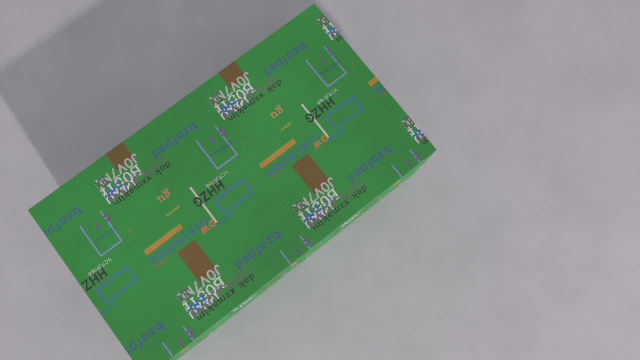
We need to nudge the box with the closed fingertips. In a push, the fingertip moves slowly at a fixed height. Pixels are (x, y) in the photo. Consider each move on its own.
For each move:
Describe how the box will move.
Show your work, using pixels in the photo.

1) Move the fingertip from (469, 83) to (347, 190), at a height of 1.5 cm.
Center of mass: (243, 189)
Looking along the push, its line passes 2.9 cm left of the center of mass.
Pushing on the left turns it clockwise.
Answer: It slides, and turns clockwise by about 15° (seen from above).

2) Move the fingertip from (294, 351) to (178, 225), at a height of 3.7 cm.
Center of mass: (243, 189)
Looking along the push, its line passes 2.8 cm left of the center of mass.
Pushing on the left turns it clockwise.
Answer: It slides, and turns clockwise by about 25° (seen from above).

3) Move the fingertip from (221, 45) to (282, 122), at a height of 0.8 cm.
Center of mass: (243, 189)
Looking along the push, its line passes 3.3 cm left of the center of mass.
Pushing on the left turns it clockwise.
Answer: It slides, and turns clockwise by about 10° (seen from above).

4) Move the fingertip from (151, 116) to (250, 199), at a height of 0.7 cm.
Center of mass: (243, 189)
Looking along the push, its line passes 0.1 cm right of the center of mass.
That leaves almost no lever to turn it.
Answer: It slides along with almost no turn.

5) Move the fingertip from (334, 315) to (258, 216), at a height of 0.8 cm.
Center of mass: (243, 189)
Looking along the push, its line passes 0.2 cm left of the center of mass.
That leaves almost no lever to turn it.
Answer: It slides along with almost no turn.

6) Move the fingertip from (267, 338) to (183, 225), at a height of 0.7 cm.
Center of mass: (243, 189)
Looking along the push, its line passes 3.1 cm left of the center of mass.
Pushing on the left turns it clockwise.
Answer: It slides, and turns clockwise by about 25° (seen from above).
